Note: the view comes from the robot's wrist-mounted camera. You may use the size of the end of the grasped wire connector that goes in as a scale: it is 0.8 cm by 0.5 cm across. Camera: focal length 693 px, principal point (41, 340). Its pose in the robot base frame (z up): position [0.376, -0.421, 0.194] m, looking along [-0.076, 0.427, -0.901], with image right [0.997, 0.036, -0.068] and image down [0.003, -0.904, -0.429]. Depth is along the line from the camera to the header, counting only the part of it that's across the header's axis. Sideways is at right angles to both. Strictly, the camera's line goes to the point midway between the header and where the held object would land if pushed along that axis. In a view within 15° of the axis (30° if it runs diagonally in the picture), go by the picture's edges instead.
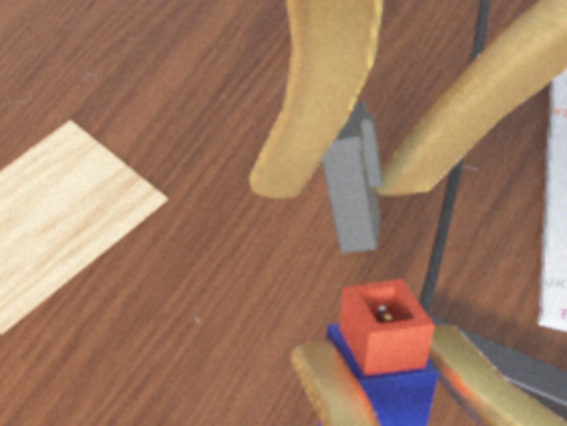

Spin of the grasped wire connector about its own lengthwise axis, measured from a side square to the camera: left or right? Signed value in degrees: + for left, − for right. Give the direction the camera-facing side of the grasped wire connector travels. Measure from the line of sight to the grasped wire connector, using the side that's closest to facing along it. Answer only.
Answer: 10.0

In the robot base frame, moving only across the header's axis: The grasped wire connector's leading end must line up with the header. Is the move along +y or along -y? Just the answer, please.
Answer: -y

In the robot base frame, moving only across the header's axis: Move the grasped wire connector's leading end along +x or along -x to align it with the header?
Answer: +x

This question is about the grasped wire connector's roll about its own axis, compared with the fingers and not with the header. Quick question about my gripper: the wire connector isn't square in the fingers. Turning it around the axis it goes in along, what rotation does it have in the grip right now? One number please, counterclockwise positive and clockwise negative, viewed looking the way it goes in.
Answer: -23.3°

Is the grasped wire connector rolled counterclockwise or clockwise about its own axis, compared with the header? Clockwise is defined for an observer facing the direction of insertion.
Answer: clockwise

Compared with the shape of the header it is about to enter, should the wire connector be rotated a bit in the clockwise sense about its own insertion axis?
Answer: No

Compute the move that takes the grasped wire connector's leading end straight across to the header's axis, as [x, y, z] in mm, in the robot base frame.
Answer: [4.5, -1.1, 1.2]

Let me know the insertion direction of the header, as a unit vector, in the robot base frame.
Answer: [0.14, -0.42, -0.90]

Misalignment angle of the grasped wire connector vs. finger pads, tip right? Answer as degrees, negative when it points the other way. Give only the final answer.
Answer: 22.3

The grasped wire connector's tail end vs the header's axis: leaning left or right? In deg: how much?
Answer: left, 12.5°
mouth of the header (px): (386, 305)
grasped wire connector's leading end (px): (360, 235)
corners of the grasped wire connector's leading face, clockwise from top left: (345, 222), (380, 217), (377, 250), (340, 254)
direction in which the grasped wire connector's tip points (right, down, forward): [0.41, 0.72, 0.57]
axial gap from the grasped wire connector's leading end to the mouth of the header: 13 mm
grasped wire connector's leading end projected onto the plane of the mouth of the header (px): (352, 302)
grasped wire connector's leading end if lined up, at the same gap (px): (396, 237)
